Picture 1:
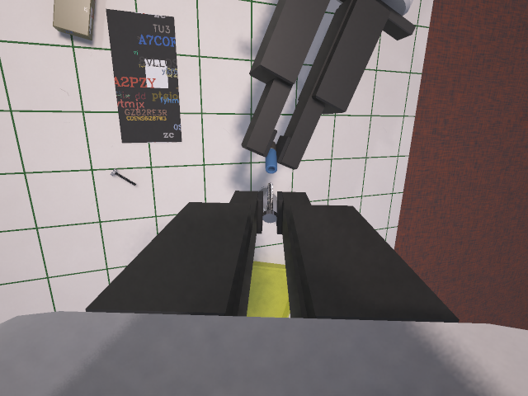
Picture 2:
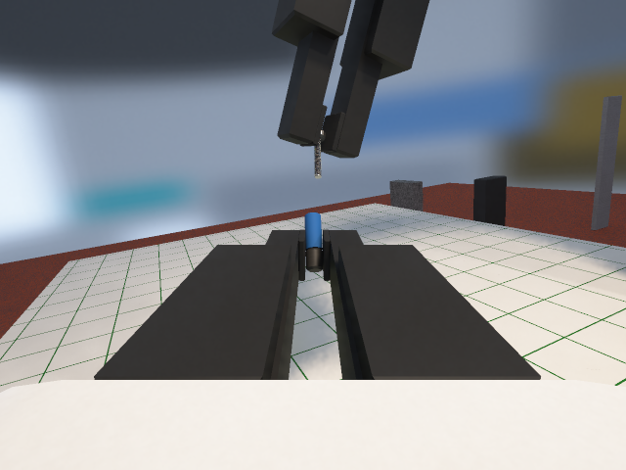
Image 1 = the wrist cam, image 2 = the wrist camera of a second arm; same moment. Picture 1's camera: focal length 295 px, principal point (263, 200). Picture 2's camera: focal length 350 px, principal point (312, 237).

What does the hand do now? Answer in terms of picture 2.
Shift the gripped bolt 0.0031 m left and 0.0032 m away from the camera. Then guide it straight in.

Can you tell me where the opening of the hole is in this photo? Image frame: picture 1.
(271, 169)

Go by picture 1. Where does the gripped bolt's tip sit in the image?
(270, 184)

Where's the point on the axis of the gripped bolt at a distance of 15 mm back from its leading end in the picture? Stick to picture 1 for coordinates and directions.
(270, 206)

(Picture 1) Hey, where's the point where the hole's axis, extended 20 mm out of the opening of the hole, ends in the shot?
(272, 195)

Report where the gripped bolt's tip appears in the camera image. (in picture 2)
(317, 177)

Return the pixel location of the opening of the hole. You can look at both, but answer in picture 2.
(312, 215)

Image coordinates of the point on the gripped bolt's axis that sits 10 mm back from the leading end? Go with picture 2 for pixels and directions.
(317, 157)

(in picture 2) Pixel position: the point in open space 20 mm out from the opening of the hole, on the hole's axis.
(310, 174)

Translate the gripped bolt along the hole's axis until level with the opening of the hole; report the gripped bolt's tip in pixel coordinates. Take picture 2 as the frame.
(319, 211)

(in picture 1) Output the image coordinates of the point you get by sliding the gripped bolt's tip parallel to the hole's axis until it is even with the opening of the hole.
(269, 164)

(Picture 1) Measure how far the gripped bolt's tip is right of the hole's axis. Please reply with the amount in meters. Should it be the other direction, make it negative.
-0.0009

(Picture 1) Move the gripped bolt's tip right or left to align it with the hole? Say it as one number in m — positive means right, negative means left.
0.0009
